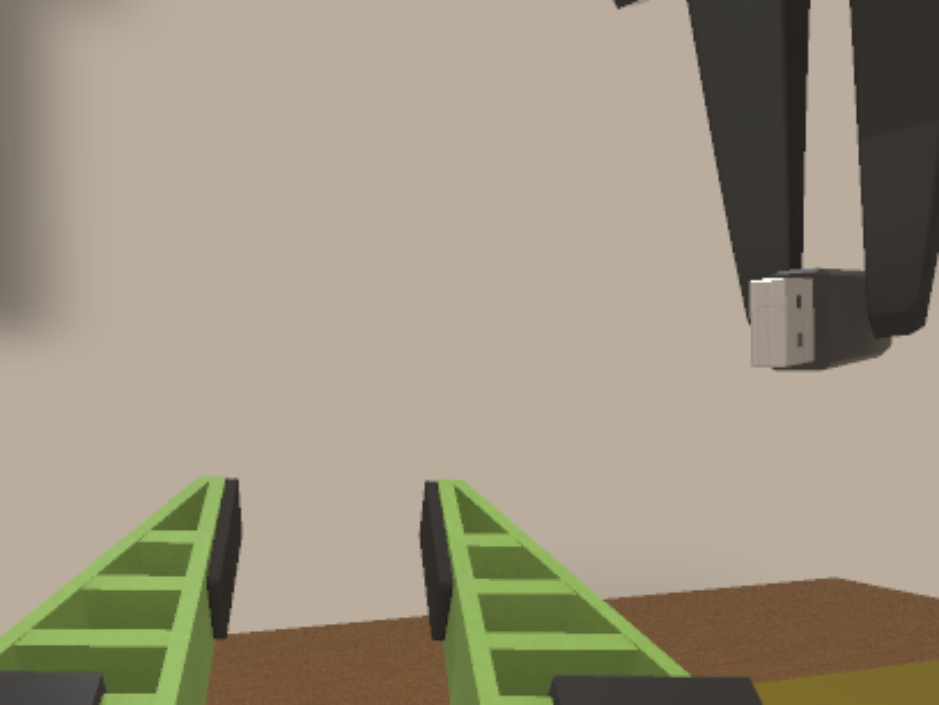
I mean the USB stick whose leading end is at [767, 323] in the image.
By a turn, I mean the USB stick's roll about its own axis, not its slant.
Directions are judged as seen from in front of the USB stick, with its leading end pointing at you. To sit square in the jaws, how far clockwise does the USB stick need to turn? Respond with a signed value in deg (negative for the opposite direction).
-5
